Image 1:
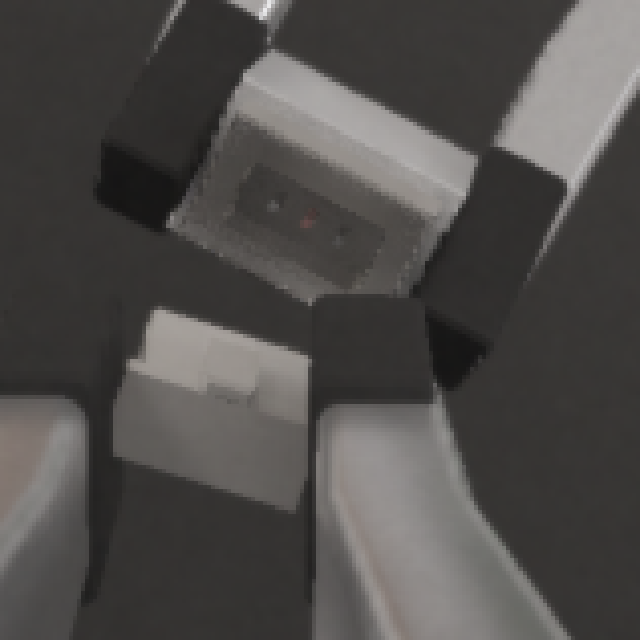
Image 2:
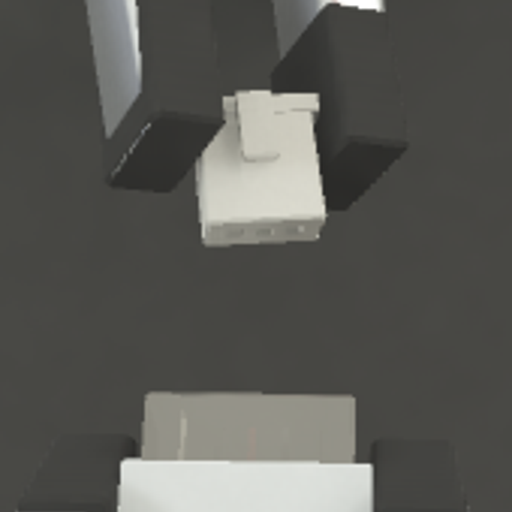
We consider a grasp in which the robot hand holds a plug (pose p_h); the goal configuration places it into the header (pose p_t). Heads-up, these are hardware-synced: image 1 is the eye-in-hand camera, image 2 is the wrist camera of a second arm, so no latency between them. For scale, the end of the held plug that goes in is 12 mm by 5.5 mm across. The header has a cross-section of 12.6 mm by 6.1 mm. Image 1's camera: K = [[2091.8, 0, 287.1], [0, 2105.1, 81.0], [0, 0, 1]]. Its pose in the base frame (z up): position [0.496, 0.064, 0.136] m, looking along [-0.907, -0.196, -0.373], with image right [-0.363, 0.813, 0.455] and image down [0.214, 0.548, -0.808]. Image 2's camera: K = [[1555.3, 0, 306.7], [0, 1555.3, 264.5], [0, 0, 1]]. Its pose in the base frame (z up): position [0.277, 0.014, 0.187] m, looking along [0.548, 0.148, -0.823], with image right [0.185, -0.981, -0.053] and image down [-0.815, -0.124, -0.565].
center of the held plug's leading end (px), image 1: (221, 365)
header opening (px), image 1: (303, 227)
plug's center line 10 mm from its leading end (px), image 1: (214, 417)
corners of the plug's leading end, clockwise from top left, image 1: (154, 305), (312, 356), (288, 424), (131, 374)
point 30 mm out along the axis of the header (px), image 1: (242, 321)
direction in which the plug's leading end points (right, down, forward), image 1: [0.02, -0.22, 0.98]
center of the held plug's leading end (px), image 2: (264, 232)
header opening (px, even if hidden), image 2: (253, 413)
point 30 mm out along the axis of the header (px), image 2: (263, 123)
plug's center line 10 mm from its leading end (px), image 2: (253, 145)
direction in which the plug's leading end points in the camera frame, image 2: [0.12, 0.90, -0.41]
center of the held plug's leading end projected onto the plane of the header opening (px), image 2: (257, 434)
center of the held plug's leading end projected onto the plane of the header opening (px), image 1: (267, 294)

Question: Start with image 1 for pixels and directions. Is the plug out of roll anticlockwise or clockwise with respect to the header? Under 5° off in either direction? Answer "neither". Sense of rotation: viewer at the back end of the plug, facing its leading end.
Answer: anticlockwise

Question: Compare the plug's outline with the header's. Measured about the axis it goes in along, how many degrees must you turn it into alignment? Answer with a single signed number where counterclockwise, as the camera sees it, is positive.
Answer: -8.4 degrees

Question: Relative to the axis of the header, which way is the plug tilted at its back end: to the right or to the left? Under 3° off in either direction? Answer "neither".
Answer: right

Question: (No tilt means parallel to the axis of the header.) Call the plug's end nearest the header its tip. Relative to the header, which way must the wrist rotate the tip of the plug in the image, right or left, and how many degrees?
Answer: Right, 7.1 degrees

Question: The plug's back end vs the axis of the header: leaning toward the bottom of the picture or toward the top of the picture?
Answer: down

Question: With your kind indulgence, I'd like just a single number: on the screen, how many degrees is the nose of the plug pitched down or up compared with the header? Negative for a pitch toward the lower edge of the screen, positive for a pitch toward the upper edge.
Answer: +4.2°

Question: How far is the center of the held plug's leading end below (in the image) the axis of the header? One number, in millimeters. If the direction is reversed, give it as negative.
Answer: 5.7

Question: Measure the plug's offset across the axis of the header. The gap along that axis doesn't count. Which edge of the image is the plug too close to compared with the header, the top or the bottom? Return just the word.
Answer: bottom

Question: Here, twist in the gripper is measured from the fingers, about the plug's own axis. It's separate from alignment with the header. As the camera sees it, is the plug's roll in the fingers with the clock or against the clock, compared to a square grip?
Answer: with the clock

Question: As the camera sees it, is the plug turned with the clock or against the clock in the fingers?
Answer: with
